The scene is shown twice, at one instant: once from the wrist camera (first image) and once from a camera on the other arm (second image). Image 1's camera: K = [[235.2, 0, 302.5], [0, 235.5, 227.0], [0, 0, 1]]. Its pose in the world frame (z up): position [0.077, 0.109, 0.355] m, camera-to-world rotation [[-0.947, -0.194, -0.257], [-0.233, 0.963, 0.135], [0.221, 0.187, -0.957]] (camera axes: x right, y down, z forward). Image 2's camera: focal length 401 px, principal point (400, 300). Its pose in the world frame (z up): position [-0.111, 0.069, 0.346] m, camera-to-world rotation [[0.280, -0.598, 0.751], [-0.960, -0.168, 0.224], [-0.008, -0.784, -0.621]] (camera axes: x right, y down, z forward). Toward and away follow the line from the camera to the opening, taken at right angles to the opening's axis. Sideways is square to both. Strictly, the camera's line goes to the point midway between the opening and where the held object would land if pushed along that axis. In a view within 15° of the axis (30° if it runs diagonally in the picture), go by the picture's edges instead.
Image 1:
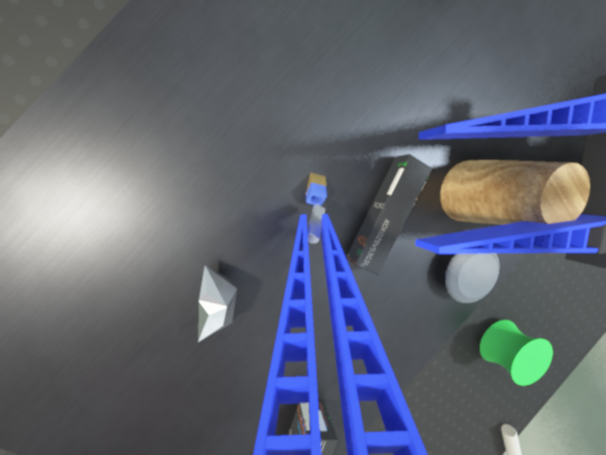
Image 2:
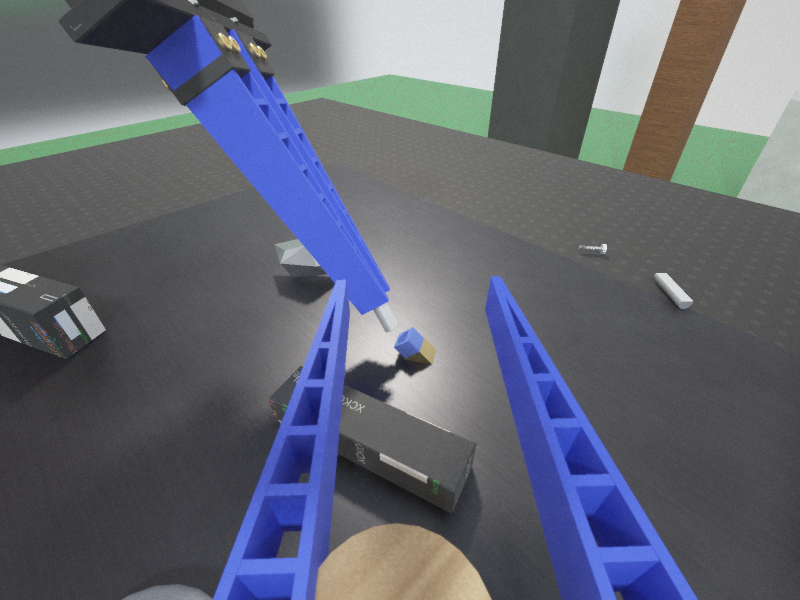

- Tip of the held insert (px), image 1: (319, 208)
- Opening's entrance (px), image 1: (316, 199)
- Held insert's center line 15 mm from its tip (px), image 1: (315, 222)
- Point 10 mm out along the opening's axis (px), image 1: (317, 210)
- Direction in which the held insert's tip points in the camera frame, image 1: [0.18, -0.63, 0.76]
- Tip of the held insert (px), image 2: (392, 328)
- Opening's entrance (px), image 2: (403, 337)
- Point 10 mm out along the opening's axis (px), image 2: (390, 324)
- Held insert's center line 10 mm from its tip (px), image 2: (382, 311)
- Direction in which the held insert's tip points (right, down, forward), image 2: [0.46, 0.87, 0.19]
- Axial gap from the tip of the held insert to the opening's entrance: 8 mm
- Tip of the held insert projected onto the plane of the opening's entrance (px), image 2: (402, 339)
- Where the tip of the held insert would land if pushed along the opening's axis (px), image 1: (318, 199)

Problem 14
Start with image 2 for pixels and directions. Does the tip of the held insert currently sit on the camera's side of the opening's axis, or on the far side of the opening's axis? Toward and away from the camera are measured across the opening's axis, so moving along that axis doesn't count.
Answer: Camera's side

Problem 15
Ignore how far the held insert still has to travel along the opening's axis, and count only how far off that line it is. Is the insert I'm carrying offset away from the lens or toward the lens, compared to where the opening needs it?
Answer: It's offset toward the lens.

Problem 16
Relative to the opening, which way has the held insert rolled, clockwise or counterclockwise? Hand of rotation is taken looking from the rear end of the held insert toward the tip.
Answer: Clockwise

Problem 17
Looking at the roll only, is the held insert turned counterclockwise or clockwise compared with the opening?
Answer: Clockwise

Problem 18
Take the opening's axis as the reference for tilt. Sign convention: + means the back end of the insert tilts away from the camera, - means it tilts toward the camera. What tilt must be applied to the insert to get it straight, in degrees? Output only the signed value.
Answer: -6

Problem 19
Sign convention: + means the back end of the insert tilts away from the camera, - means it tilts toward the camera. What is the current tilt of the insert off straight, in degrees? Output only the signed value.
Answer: +6

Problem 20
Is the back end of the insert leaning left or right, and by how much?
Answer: Right, 16°

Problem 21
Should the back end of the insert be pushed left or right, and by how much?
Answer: Left, 16°
